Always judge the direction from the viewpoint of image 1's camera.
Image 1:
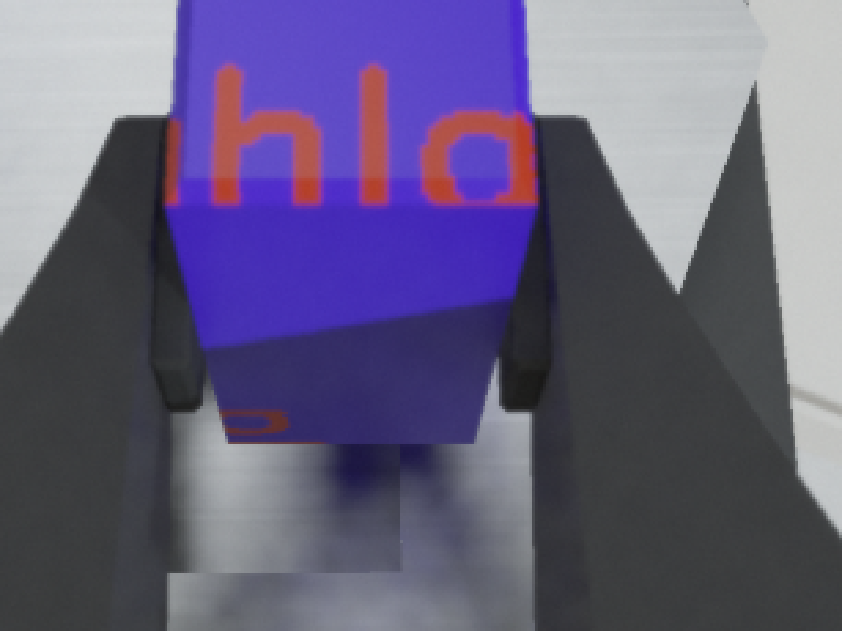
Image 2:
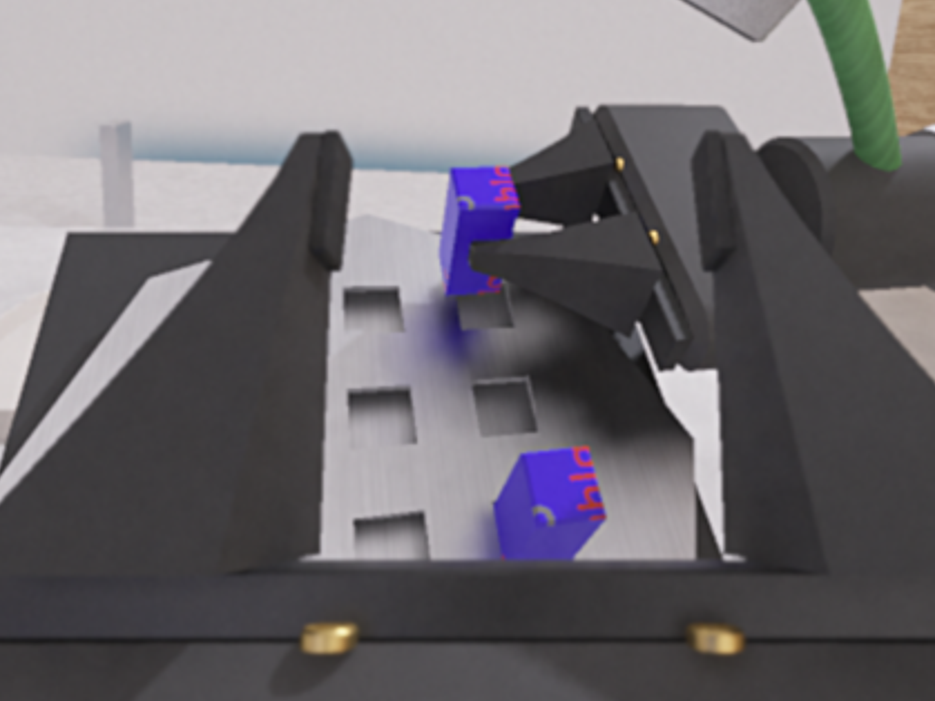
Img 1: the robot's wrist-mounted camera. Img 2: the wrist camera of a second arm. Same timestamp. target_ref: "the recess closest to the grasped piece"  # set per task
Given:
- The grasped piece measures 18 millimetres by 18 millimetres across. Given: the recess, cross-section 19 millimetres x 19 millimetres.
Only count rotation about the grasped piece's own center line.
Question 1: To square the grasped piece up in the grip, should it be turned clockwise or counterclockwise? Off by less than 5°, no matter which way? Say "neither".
neither
